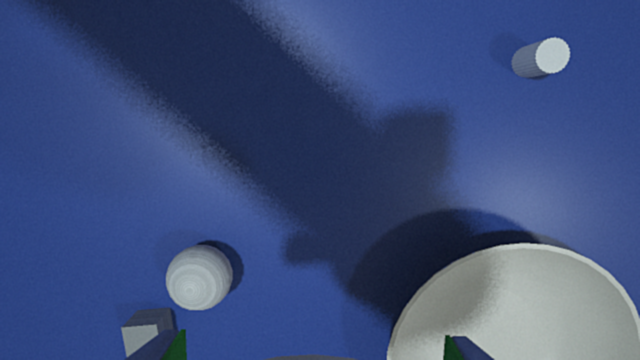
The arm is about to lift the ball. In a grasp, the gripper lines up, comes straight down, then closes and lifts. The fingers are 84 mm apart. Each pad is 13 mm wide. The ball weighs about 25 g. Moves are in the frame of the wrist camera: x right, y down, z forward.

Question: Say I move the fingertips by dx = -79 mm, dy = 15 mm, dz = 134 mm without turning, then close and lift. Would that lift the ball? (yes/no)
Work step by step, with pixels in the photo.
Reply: Open fingertips: (137, 283) and (262, 286)
Their height above the table: 25 mm
Way in: clear.
The fingers overlap it by 18 mm from their tips.
Width at the pads: 40 mm
Once gripped, the pads press on it about 10° from head-on.
Weight: about 25 g
Center of mass: (199, 277), 4 mm horizontally from the middle of where it's gripped
The pads can hold that.
Answer: yes

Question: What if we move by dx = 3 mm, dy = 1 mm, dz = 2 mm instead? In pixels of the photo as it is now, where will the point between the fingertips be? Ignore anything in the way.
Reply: (322, 350)

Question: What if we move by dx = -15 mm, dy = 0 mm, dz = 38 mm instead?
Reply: (280, 310)
